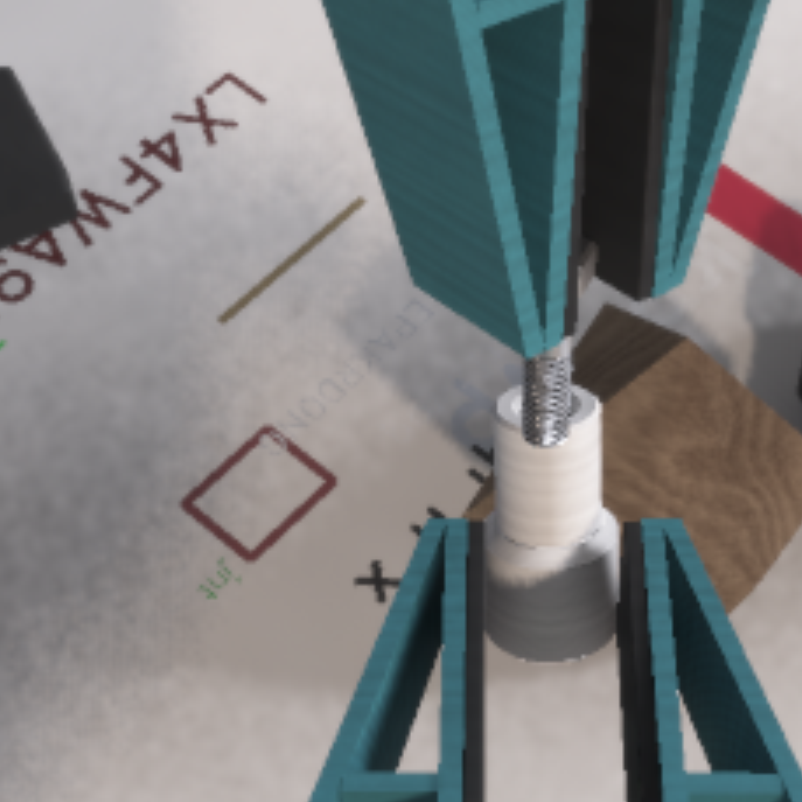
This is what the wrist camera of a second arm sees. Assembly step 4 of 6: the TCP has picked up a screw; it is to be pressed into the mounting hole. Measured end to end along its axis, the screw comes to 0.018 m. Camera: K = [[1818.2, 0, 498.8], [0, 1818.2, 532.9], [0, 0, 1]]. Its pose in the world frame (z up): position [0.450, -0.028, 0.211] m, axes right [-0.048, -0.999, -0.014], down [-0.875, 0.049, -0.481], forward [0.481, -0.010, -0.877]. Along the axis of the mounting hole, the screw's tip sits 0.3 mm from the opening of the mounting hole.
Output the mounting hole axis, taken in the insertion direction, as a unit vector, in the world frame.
[-0.47, 0.00, -0.88]
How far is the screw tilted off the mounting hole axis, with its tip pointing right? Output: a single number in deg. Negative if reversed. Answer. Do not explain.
-2
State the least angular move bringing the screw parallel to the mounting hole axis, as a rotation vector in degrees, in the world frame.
[-2, 7, 1]
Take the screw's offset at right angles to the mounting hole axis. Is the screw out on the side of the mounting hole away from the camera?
No
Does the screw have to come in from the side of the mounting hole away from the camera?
No
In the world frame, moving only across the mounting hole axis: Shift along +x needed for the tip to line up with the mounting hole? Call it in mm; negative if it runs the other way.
+5.0
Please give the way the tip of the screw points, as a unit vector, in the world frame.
[-0.37, 0.04, -0.93]
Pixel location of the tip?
(545, 434)
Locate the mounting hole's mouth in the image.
(546, 404)
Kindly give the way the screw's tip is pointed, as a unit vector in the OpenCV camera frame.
[-0.01, 0.77, 0.64]
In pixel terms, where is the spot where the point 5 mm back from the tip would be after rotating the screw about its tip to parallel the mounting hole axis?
(543, 381)
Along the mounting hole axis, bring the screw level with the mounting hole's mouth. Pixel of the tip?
(545, 438)
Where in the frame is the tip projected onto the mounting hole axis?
(546, 401)
